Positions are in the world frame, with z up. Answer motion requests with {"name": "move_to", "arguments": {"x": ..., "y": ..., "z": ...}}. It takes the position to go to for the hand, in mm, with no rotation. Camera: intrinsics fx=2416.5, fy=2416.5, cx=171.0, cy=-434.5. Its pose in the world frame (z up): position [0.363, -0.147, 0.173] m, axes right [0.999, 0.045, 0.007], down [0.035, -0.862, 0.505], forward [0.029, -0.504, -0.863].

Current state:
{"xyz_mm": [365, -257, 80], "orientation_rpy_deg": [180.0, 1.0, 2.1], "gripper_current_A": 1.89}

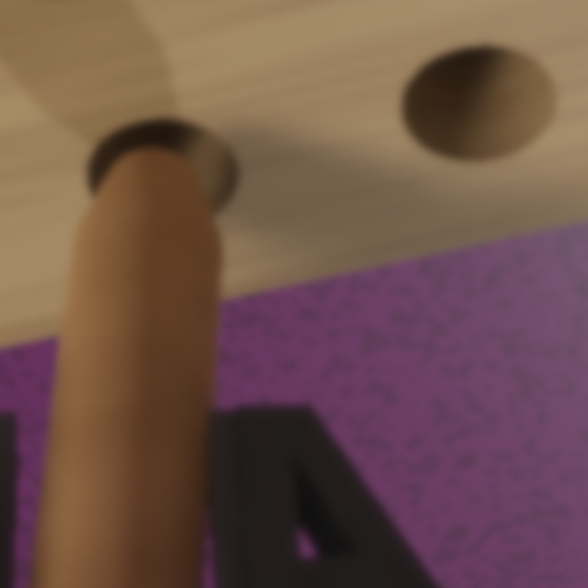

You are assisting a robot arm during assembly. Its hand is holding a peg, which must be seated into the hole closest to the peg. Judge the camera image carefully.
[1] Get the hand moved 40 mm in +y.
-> {"name": "move_to", "arguments": {"x": 365, "y": -217, "z": 80}}
